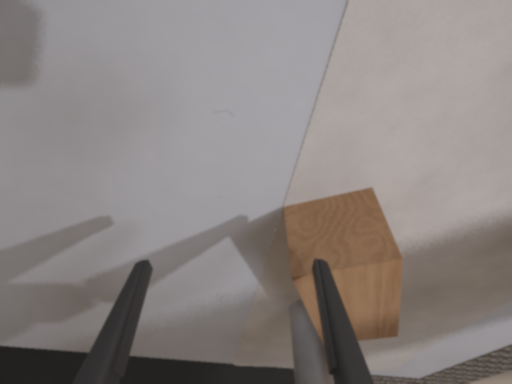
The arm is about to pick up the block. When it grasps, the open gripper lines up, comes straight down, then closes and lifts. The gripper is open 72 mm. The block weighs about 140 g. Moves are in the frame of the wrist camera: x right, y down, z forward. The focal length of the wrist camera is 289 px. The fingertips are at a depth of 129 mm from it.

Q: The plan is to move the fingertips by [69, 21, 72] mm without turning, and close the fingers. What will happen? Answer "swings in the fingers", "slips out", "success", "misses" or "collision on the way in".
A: success
